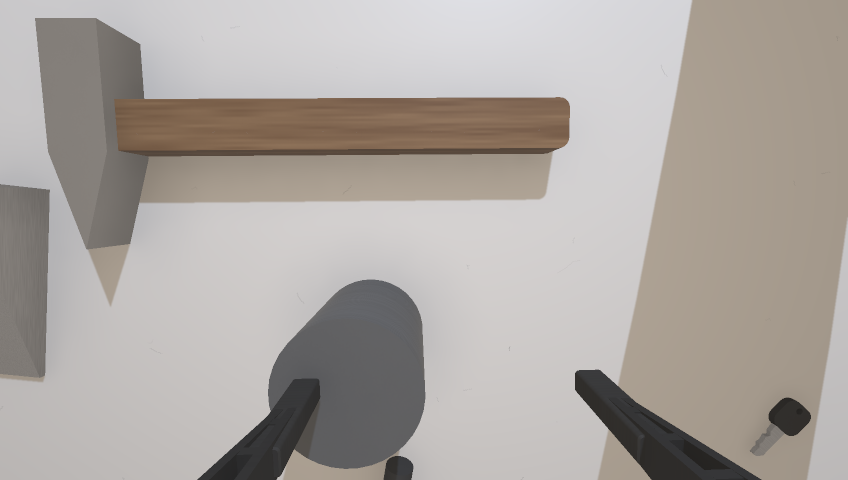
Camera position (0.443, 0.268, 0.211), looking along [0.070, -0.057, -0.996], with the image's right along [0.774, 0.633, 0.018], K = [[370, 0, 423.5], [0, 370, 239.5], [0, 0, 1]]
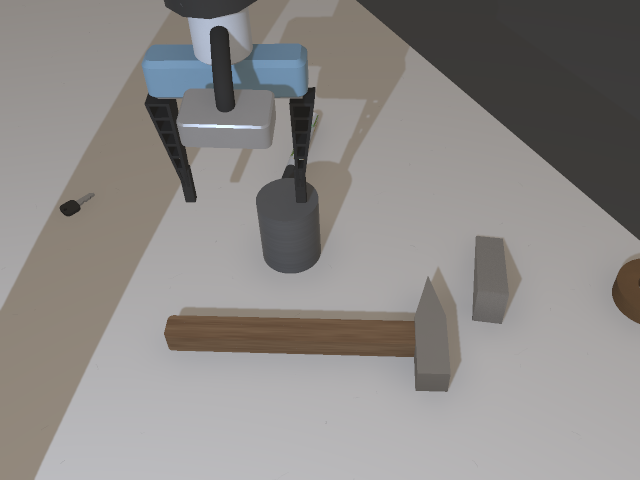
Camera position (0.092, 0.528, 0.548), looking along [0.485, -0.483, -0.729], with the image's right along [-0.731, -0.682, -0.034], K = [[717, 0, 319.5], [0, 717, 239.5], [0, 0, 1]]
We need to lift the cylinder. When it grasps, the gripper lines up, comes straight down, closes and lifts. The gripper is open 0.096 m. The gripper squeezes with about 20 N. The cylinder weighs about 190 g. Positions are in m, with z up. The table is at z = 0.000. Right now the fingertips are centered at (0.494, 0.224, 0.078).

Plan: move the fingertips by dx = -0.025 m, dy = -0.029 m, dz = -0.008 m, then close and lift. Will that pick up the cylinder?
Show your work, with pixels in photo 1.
Open fingertips: (228, 395) and (470, 388)
Their height above the table: 0.070 m
Way in: clear.
The fingers overlap it by 0.005 m from their tips.
Width at the pads: 0.059 m
Once gripped, the pads press on it head-on.
Weight: about 190 g
Center of mass: (361, 355), 0.001 m horizontally from the middle of where it's gripped
The pads can hold that.
Answer: Yes.
